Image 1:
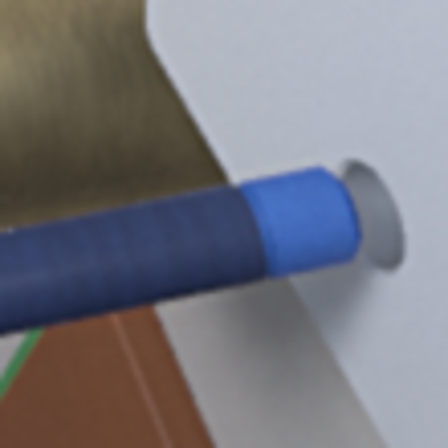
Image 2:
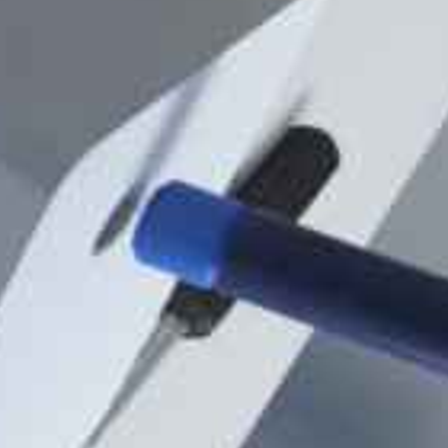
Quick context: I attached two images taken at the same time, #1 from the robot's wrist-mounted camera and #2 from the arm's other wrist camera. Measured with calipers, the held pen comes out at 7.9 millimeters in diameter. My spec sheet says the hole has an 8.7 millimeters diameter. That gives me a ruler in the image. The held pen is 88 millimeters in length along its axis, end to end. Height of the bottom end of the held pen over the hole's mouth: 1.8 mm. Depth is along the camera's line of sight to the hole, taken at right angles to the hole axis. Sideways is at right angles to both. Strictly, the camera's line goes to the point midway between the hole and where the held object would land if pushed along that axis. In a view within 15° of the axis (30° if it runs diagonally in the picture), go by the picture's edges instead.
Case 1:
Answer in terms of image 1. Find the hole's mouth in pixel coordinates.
(367, 217)
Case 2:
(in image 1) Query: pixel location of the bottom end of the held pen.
(344, 211)
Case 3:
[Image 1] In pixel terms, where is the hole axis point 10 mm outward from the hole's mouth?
(264, 240)
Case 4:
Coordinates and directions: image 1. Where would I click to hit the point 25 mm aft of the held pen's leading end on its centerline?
(61, 271)
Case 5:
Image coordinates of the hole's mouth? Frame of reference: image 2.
(127, 209)
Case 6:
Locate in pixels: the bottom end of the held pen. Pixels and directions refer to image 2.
(147, 216)
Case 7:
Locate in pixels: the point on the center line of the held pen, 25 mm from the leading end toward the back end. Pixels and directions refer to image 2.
(398, 308)
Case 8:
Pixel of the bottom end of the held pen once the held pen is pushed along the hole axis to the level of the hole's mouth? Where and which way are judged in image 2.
(131, 206)
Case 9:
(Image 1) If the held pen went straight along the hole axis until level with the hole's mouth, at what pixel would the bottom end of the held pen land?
(362, 207)
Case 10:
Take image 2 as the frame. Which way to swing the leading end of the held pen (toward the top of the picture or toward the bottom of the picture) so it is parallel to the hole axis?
up
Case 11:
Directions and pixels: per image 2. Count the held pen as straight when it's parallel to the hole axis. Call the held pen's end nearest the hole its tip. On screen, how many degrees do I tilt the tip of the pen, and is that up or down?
11°, up
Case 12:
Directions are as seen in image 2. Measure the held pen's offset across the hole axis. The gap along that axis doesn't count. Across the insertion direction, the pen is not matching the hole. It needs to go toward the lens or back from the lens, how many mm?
Toward the lens, 0.8 mm.
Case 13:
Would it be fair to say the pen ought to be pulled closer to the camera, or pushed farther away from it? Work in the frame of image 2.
pulled
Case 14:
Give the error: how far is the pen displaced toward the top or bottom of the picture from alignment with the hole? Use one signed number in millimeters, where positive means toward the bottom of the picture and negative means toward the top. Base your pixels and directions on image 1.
-0.8 mm
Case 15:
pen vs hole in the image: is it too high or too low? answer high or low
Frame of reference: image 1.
high
